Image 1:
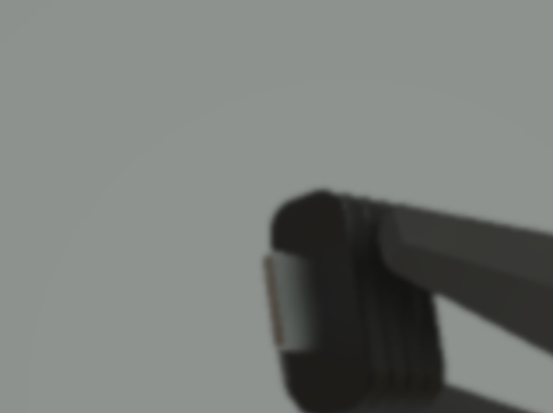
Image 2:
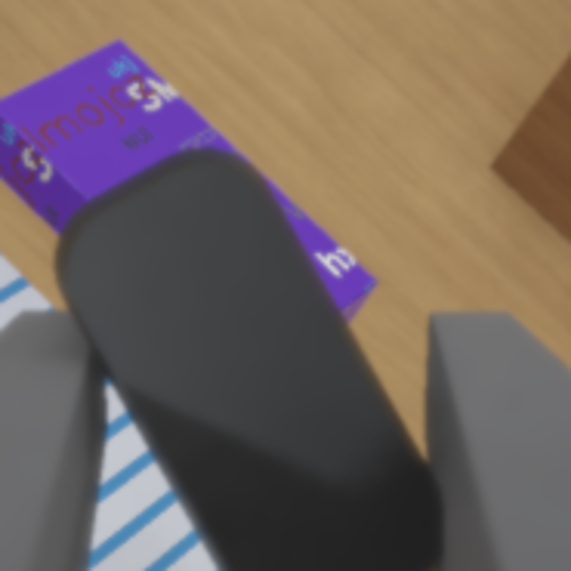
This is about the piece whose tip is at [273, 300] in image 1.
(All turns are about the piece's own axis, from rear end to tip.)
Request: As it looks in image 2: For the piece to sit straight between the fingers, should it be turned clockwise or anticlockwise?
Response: Clockwise

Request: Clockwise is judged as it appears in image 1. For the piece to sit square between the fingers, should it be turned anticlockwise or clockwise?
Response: Anticlockwise

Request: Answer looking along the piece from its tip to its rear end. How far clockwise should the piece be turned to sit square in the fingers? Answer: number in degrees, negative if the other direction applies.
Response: -30

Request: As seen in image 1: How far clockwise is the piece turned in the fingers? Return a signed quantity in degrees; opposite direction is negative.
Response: +30
